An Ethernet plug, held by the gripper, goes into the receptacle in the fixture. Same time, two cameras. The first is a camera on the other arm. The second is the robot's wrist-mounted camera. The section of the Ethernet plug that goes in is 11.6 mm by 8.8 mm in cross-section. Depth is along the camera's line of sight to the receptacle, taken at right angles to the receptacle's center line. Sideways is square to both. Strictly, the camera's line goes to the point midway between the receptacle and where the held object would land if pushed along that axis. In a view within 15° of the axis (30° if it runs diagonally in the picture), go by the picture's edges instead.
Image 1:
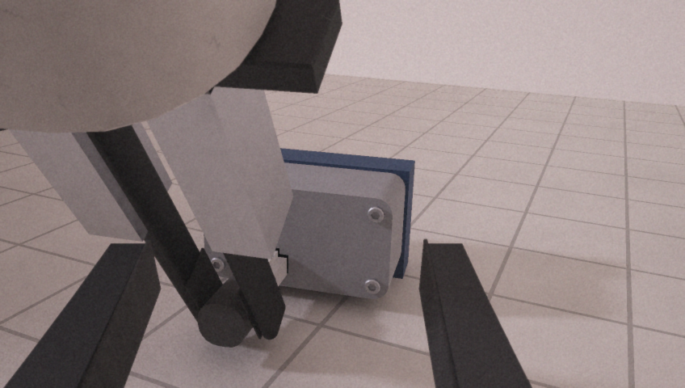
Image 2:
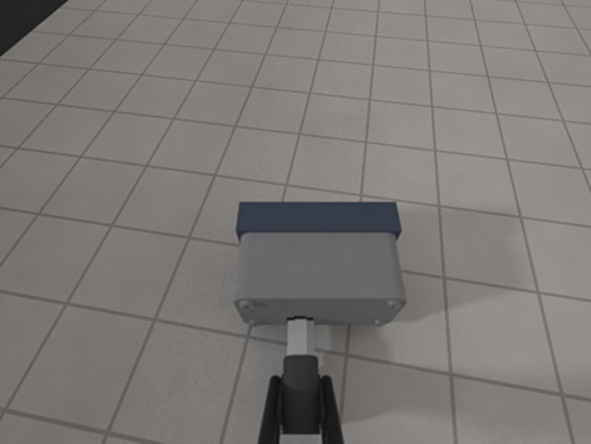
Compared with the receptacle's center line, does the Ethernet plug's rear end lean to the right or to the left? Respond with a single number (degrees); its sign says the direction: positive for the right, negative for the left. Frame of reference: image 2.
0

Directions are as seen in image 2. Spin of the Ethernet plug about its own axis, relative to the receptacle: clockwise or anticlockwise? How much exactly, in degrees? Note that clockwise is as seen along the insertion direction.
0°

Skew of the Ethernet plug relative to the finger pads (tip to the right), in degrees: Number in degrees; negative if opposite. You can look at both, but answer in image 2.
0

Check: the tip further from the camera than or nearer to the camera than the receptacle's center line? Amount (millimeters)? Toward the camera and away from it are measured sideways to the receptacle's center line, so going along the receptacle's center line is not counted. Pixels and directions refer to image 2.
0 mm

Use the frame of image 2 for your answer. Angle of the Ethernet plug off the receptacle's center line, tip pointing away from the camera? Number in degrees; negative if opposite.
0

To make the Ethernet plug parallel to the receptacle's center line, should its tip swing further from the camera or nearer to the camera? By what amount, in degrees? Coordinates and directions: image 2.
0°
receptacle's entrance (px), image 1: [272, 262]
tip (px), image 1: [271, 263]
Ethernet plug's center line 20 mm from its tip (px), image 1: [250, 289]
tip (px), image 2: [300, 322]
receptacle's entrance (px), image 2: [300, 319]
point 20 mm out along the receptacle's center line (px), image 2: [300, 366]
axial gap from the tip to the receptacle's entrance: 1 mm
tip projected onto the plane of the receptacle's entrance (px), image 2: [300, 319]
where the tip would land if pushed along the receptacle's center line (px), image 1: [273, 262]

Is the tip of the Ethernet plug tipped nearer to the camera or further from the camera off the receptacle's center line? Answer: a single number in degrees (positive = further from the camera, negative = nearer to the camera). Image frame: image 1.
0

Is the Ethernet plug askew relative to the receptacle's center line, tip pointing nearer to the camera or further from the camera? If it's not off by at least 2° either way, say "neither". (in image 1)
neither
